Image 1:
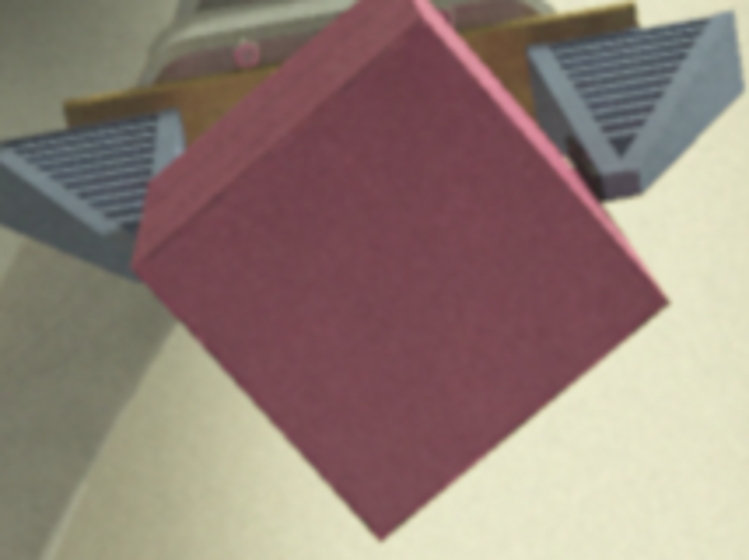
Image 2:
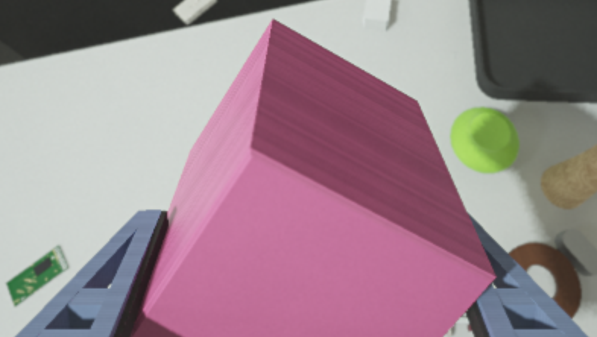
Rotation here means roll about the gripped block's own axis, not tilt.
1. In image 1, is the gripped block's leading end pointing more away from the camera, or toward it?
toward
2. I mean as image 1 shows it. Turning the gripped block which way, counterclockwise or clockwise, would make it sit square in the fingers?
clockwise
